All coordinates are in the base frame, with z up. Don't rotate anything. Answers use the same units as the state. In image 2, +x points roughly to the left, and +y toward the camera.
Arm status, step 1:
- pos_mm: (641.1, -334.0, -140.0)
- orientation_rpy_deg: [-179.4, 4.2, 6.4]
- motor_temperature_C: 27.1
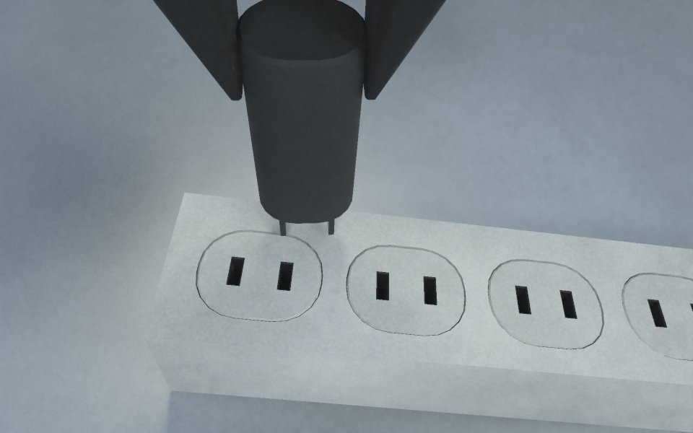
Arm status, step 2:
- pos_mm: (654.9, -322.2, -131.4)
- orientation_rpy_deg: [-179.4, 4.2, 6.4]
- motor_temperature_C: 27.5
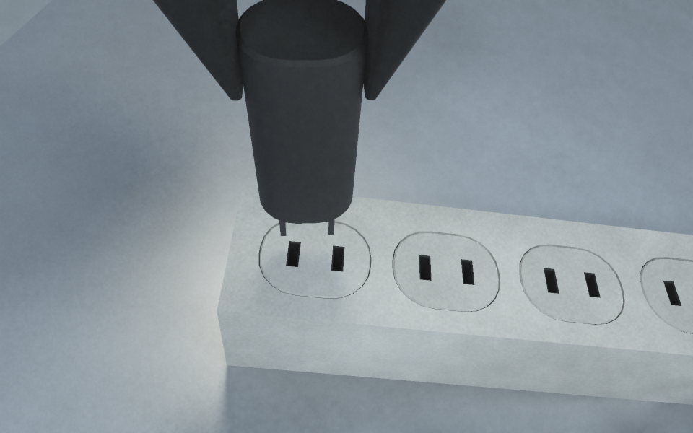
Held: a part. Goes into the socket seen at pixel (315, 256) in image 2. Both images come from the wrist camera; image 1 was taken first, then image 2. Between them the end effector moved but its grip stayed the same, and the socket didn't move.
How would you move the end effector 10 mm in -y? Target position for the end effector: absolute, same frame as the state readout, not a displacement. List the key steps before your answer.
Now at (654.9, -322.2, -131.4)
Move by (0.0, -10.0, 0.0)
x: 654.9 + 0.0 = 654.9
y: -322.2 - 10.0 = -332.2
z: -131.4 + 0.0 = -131.4
Answer: (654.9, -332.2, -131.4)
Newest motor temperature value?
27.5 C
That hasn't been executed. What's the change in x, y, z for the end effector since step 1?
(13.8, 11.8, 8.6)
